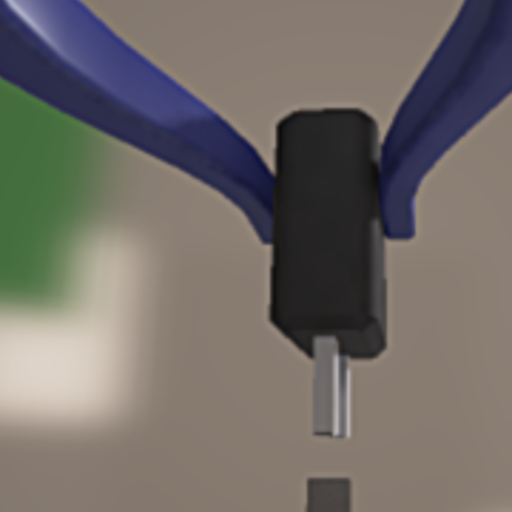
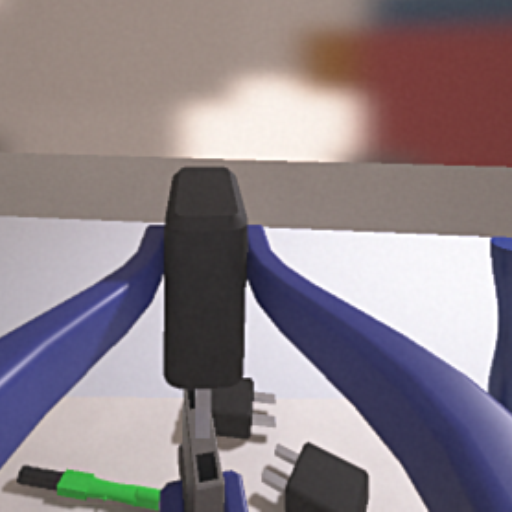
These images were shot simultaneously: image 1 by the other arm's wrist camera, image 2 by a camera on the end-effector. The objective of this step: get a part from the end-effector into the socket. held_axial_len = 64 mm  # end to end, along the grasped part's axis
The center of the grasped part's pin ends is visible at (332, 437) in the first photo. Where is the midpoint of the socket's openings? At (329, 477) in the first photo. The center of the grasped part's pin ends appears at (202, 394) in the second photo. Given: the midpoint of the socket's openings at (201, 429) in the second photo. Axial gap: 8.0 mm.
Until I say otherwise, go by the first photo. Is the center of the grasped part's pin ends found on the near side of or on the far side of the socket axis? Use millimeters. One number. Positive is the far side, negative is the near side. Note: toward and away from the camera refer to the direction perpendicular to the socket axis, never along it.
3.1
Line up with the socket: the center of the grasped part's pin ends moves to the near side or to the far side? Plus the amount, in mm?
near side, 3.1 mm
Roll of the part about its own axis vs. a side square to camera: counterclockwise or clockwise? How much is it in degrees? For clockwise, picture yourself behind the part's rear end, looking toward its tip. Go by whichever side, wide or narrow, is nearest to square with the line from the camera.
clockwise, 7 degrees
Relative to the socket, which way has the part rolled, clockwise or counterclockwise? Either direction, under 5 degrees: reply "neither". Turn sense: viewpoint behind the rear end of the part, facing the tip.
clockwise
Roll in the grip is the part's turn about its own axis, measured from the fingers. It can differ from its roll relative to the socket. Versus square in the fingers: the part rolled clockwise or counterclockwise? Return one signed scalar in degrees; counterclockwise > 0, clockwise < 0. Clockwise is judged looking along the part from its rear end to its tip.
1
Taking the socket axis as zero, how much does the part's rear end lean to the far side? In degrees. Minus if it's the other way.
-2
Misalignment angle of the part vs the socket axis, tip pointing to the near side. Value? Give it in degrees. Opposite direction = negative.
-2
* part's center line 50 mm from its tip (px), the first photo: (335, 210)
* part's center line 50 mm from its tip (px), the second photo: (204, 235)
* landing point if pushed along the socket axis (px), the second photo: (201, 419)
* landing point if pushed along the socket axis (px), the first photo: (332, 477)
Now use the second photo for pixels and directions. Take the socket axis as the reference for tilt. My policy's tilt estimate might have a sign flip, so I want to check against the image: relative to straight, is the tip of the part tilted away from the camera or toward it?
The tip is tilted away from the camera.
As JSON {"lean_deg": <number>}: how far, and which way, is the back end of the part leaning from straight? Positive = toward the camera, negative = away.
{"lean_deg": 2}
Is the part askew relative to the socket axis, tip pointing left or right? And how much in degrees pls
left, 1 degree
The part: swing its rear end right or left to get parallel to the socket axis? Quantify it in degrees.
left, 1 degree
